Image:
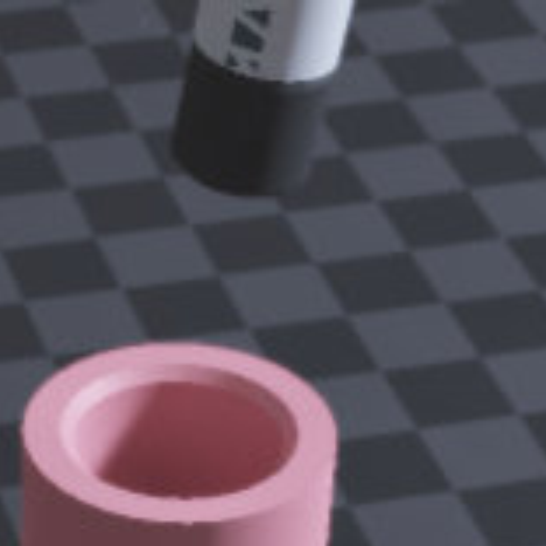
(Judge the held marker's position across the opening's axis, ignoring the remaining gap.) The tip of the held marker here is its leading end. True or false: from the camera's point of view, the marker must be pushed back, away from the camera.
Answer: False
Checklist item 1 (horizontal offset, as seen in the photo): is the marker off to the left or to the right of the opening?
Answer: Right
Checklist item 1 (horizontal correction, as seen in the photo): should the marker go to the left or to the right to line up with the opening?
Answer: Left
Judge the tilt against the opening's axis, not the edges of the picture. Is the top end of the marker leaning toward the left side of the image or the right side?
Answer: Right side
